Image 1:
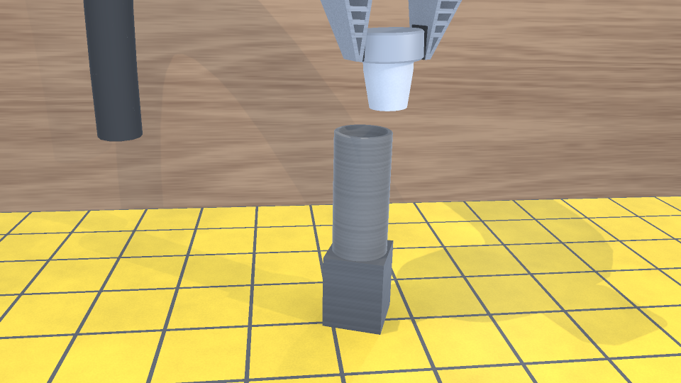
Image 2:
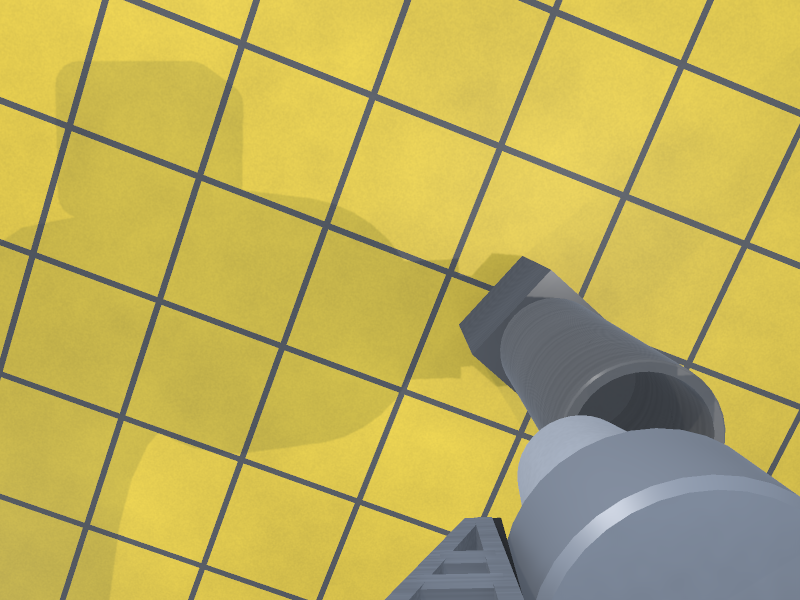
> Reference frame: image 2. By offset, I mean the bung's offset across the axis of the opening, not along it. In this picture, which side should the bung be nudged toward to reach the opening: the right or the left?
It should be nudged toward the right.
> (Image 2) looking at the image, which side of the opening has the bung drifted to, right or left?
left
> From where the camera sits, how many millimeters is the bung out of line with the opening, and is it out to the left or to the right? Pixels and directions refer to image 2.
14 mm, to the left
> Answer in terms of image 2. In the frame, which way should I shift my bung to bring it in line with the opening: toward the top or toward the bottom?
top
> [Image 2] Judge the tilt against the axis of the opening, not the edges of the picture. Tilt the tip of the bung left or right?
Right
